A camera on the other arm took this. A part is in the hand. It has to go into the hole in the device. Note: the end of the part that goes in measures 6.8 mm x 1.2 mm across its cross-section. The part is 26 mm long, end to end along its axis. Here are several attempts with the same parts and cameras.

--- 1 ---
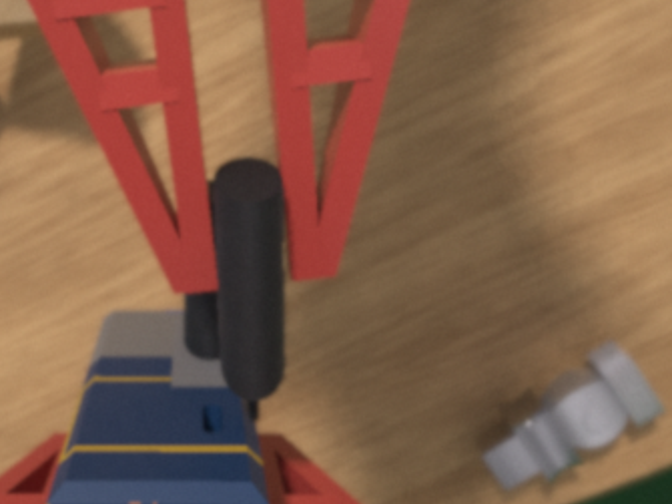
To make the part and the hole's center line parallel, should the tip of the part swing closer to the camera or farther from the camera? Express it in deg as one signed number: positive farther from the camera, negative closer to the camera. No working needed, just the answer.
-5
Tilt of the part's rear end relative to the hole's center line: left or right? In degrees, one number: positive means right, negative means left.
-2
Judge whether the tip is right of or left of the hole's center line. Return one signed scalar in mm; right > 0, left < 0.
+4.4
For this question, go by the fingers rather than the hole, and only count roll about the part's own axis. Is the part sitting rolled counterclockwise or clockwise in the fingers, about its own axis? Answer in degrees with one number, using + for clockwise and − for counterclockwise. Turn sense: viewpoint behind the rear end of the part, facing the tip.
+2
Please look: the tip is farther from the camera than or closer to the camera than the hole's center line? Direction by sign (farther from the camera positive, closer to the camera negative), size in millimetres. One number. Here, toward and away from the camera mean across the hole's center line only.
+1.5

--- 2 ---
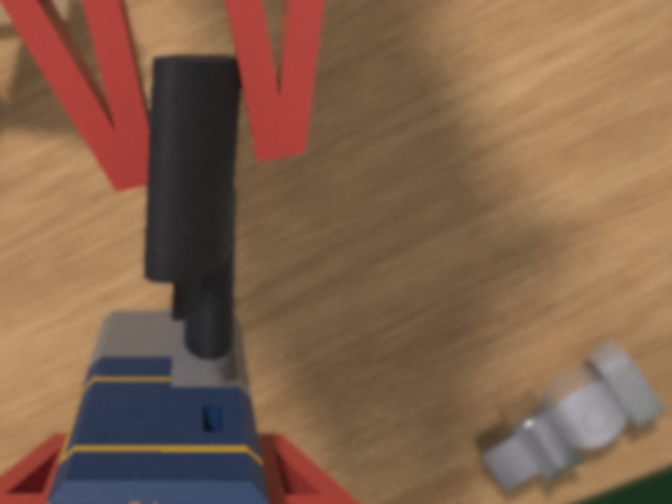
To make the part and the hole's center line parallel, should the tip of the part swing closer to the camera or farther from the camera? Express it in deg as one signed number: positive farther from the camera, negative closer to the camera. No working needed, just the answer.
-1
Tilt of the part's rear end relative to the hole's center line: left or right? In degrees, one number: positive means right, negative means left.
+3
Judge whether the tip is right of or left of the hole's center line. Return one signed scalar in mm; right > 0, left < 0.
-2.9
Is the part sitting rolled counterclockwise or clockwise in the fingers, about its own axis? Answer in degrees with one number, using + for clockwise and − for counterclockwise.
+18
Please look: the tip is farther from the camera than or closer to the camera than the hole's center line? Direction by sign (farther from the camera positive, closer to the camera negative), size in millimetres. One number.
-1.4

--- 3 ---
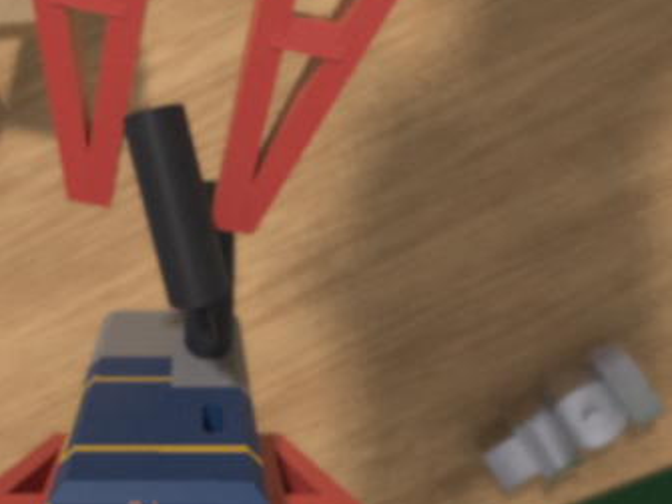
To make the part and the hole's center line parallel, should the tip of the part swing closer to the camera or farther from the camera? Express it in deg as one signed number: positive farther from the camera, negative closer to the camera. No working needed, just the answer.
+8
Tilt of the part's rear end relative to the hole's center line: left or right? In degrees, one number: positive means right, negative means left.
-15
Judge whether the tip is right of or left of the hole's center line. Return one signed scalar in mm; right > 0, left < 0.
-0.2
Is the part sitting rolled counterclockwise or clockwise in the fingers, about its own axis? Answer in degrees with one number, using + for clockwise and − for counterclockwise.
+3
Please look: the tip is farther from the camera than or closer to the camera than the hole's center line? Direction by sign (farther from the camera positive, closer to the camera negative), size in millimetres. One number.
+3.9
